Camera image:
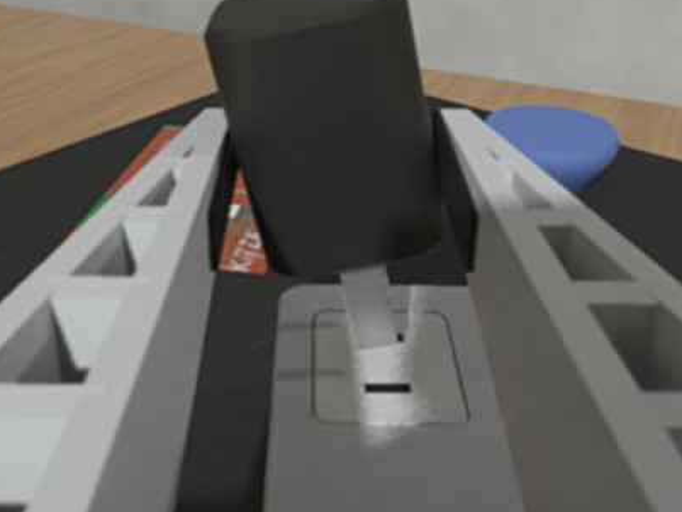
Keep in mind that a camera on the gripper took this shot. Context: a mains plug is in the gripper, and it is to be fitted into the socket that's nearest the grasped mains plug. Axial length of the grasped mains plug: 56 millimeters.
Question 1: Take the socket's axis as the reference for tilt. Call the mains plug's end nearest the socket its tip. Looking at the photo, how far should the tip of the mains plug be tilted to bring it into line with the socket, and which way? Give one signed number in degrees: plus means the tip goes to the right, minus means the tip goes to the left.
-12°

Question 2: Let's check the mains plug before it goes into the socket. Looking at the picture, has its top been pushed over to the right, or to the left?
Left

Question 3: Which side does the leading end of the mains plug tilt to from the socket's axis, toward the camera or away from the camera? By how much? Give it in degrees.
away, 2°

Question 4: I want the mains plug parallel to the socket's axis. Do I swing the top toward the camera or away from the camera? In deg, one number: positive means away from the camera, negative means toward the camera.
2

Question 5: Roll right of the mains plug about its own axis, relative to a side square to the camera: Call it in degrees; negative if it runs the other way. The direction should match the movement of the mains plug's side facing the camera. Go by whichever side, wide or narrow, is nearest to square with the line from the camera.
-4

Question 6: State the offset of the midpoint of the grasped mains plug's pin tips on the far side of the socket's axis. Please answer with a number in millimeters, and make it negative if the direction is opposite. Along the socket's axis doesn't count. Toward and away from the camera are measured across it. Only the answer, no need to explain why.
4.8

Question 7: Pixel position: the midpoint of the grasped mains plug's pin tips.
[375, 321]

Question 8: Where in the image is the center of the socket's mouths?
[384, 362]

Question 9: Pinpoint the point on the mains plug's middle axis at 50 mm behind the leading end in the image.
[311, 35]

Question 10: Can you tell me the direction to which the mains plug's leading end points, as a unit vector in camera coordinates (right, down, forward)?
[0.22, 0.89, 0.40]

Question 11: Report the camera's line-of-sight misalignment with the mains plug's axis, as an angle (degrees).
54°

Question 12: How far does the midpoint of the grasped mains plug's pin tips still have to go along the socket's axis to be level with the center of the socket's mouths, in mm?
4.4 mm

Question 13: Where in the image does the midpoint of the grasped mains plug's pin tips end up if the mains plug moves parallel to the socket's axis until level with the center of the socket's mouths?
[374, 343]

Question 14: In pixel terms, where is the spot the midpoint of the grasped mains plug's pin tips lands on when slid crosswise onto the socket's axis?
[385, 339]

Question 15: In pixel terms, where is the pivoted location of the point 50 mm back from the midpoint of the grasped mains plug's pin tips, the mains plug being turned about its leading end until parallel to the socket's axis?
[387, 25]
